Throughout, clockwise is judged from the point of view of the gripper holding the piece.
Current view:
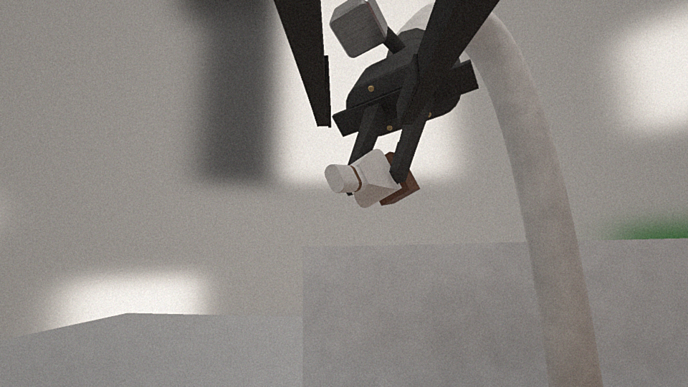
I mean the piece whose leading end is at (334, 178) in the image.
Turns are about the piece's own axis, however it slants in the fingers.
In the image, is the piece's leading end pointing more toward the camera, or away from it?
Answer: Toward
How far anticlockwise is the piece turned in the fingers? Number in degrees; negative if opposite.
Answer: -15
